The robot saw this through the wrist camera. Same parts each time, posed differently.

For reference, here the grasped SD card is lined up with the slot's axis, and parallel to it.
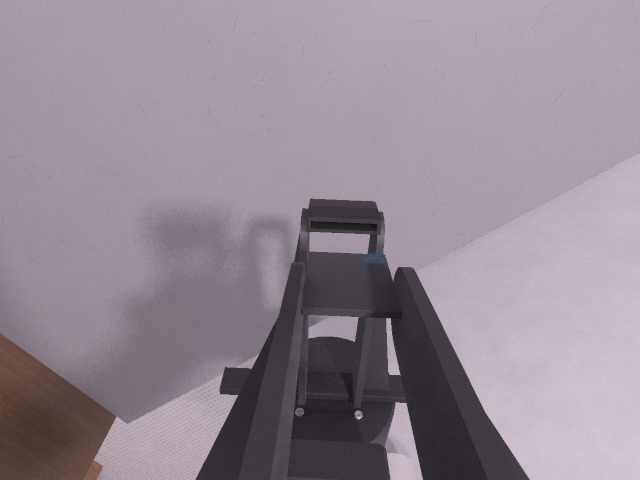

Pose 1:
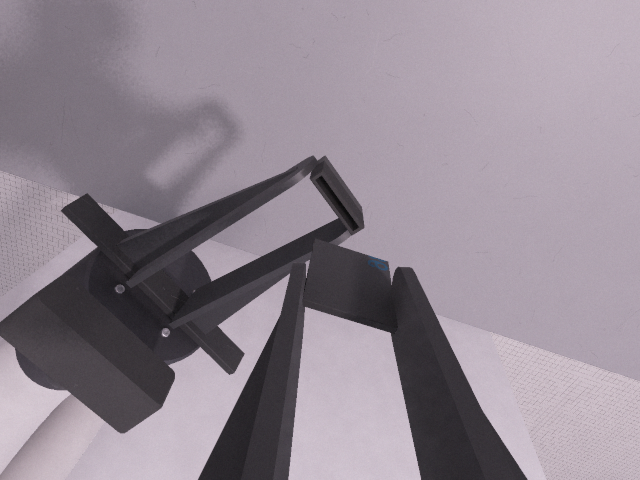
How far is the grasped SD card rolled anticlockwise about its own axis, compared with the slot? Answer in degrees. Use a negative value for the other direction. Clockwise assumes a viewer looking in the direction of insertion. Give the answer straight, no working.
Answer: 36.8

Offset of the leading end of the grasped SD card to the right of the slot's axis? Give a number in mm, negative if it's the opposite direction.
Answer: 4.4

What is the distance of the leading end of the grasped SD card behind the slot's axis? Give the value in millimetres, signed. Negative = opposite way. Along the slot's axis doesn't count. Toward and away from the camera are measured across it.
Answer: 5.5

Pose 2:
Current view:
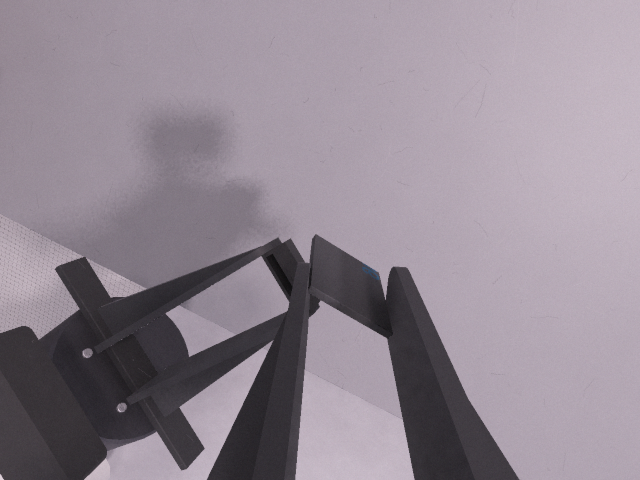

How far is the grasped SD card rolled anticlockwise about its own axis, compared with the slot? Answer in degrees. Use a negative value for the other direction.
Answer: 23.8

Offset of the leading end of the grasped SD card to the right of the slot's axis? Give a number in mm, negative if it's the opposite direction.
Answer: 23.7

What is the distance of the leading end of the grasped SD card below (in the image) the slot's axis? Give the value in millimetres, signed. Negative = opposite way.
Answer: -14.6

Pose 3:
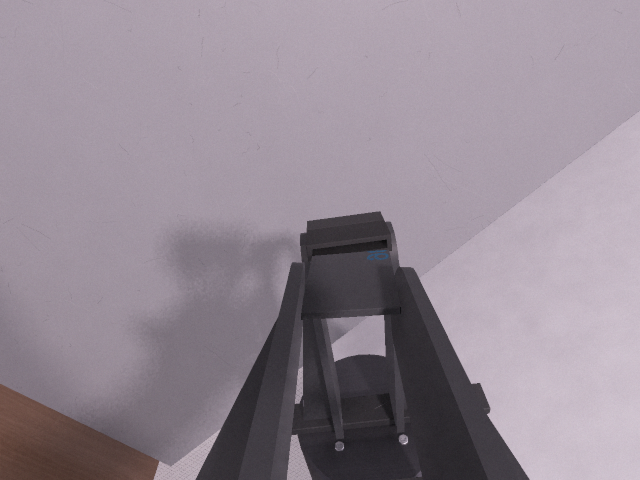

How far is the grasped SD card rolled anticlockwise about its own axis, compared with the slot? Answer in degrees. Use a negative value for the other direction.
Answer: -0.7

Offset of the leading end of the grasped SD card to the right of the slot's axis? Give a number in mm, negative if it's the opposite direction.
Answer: 0.0

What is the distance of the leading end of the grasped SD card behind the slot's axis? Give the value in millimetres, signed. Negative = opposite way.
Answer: 0.0

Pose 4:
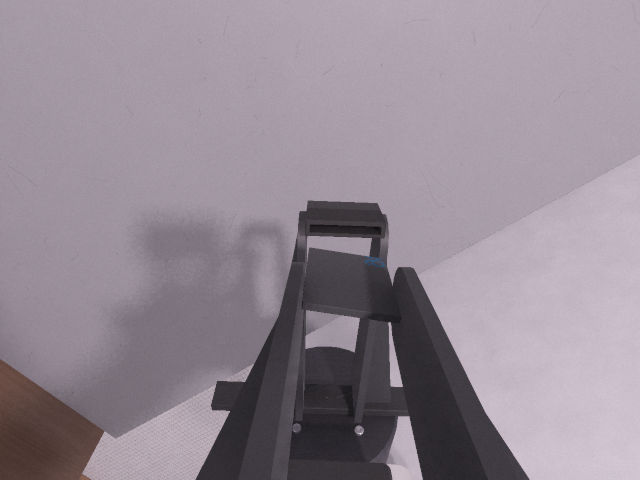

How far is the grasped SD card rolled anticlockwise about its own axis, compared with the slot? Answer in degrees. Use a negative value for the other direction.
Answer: -6.9

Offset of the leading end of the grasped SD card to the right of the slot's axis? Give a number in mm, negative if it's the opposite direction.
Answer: -0.9

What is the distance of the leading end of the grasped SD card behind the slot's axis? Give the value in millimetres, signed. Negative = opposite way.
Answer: 3.1

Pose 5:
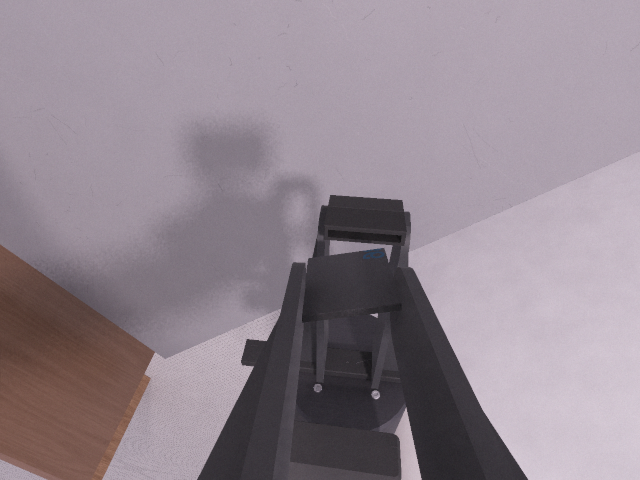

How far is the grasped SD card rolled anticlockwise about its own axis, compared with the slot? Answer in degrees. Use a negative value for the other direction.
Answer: 11.5

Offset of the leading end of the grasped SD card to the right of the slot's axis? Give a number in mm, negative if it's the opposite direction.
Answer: -5.4

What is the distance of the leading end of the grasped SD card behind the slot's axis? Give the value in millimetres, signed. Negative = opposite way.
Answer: -0.4

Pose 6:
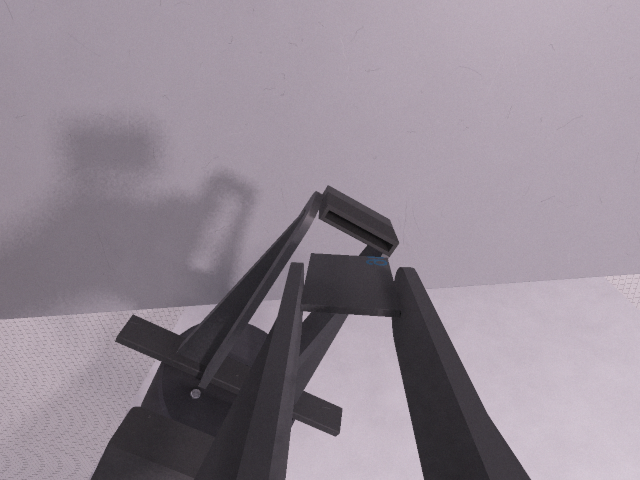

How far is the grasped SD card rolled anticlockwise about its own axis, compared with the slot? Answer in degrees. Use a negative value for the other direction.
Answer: 27.3

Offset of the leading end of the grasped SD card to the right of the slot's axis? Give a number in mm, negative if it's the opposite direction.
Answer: -4.5

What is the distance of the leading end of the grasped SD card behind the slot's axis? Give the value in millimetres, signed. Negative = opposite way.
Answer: 4.7

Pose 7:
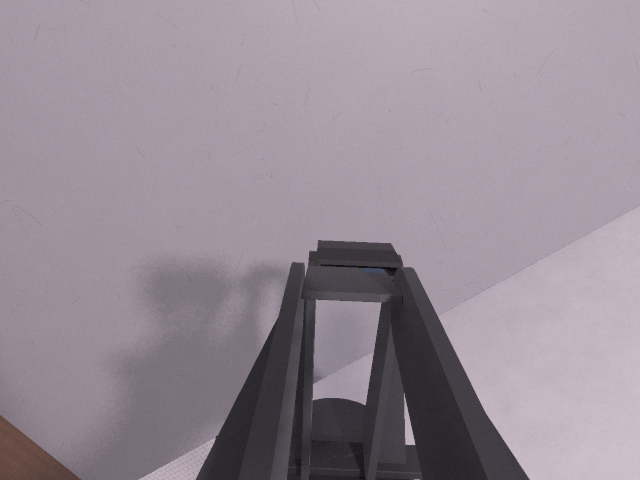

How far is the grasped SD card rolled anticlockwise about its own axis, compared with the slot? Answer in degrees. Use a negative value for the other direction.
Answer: 0.0

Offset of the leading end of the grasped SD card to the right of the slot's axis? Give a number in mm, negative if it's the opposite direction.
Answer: -4.1

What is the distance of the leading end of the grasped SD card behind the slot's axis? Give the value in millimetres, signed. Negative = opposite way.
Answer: -1.7
